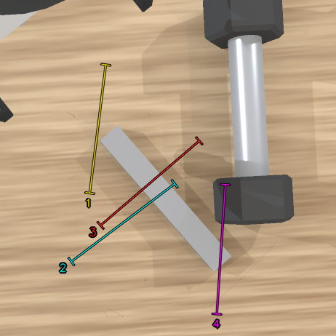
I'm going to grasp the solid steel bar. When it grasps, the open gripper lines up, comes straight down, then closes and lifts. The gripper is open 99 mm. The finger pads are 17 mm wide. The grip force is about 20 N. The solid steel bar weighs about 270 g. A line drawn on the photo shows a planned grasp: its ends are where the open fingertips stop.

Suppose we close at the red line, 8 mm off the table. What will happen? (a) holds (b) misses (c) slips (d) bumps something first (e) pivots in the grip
a
